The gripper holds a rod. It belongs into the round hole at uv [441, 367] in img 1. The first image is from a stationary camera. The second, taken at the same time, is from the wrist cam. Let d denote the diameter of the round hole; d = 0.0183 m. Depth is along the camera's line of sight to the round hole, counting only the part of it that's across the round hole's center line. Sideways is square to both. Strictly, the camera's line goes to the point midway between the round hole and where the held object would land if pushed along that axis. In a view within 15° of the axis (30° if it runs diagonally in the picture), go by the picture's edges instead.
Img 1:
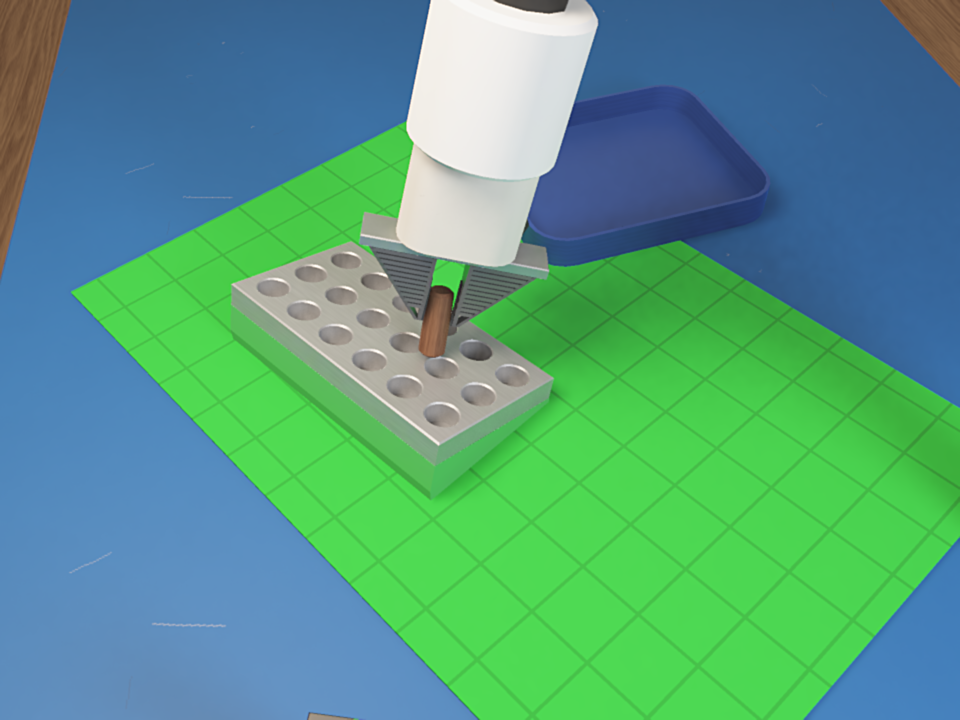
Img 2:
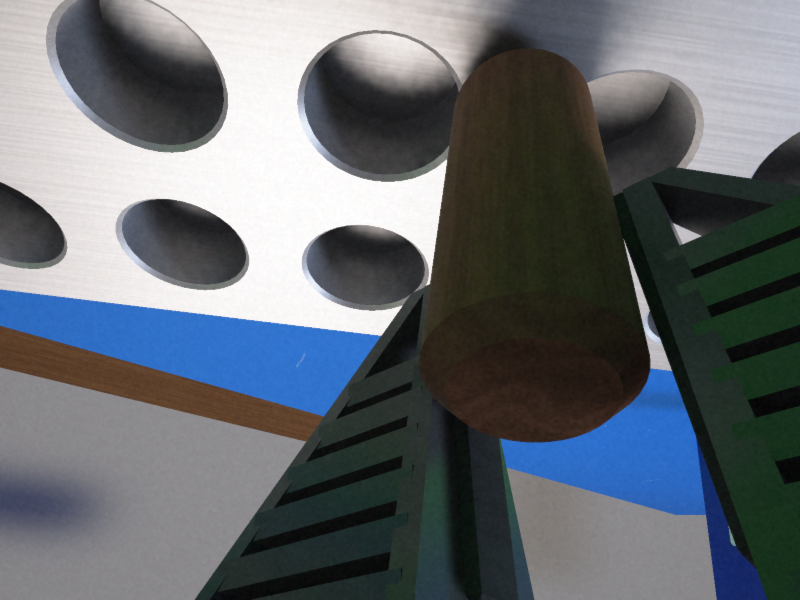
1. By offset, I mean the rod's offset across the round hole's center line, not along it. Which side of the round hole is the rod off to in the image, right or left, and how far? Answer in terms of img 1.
Left, 7 mm
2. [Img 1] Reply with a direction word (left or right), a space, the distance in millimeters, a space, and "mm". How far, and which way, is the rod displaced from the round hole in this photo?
left 7 mm
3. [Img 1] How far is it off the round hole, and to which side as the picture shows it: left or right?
7 mm to the left
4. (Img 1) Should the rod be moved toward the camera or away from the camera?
toward the camera
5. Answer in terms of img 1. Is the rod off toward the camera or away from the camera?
away from the camera
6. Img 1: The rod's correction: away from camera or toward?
Toward the camera.
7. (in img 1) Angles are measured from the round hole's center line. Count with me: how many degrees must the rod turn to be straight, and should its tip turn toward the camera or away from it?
7.1 degrees, away from the camera.
